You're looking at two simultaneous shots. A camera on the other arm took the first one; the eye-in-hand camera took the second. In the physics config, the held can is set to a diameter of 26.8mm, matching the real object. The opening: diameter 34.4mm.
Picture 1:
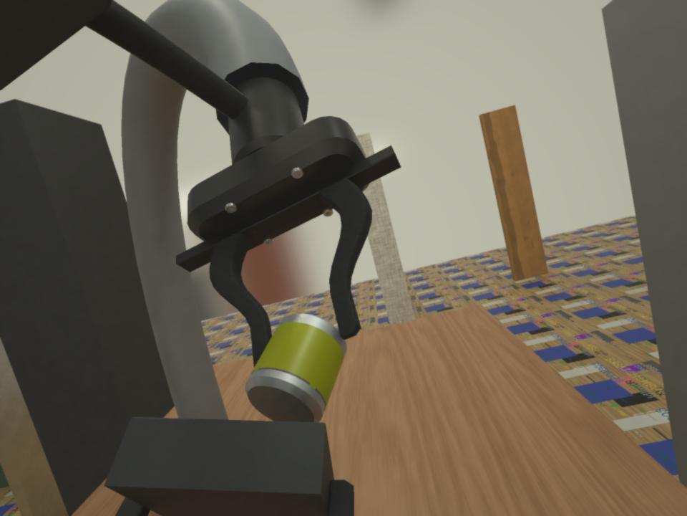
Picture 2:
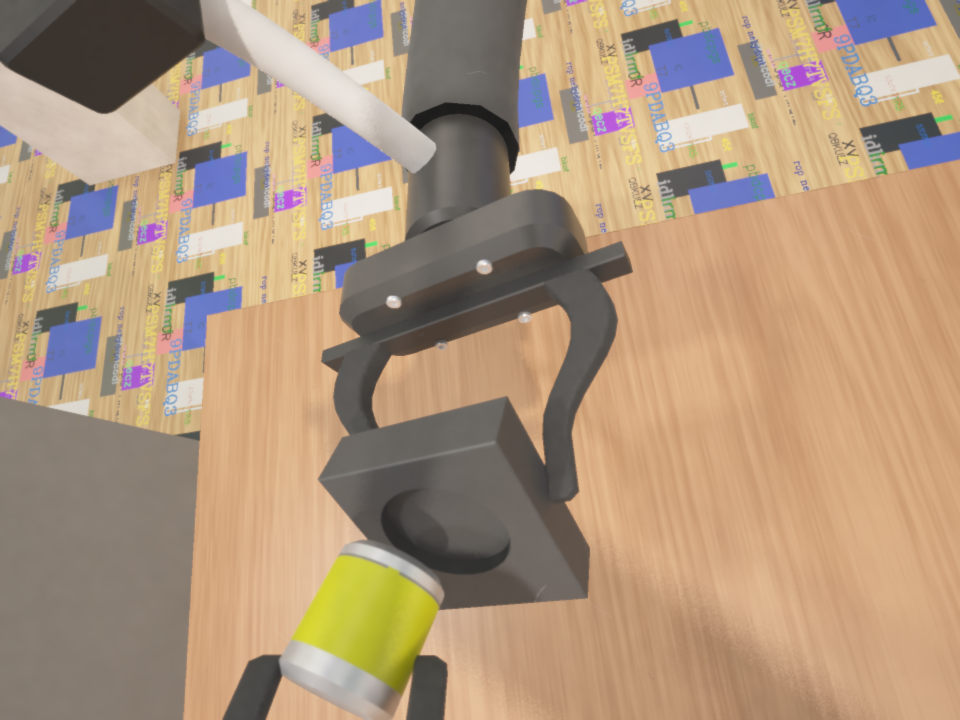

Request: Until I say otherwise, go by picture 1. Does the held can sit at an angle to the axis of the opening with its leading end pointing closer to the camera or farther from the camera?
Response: Closer

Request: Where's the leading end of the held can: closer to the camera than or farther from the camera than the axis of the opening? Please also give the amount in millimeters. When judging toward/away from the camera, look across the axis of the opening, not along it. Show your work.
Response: Picture 1: leading end at [280, 407], opening at [253, 451]
Picture 2: leading end at [396, 564], opening at [444, 534]
Let g be the gap along the axis, d the offset away from picture 1's camera, and s the offset to the right in picture 1
s ≈ 6.2 mm
In picture 1 it looks 12.9 mm out along the axis: 0.96 g - 0.27 d + 0.01 s = 12.9
In picture 2 it looks -8.9 mm across the axis (right is positive): 0.78 d - 0.62 s = -8.9
Solving: g = 11.5 mm, d = -6.5 mm
Final answer: 6.5 mm closer
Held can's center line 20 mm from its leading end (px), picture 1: [304, 356]
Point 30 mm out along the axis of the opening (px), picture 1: [269, 361]
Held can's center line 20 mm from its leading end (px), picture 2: [355, 650]
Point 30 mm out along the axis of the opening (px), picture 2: [409, 650]
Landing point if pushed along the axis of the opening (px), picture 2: [411, 525]
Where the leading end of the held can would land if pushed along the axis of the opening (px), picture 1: [274, 446]
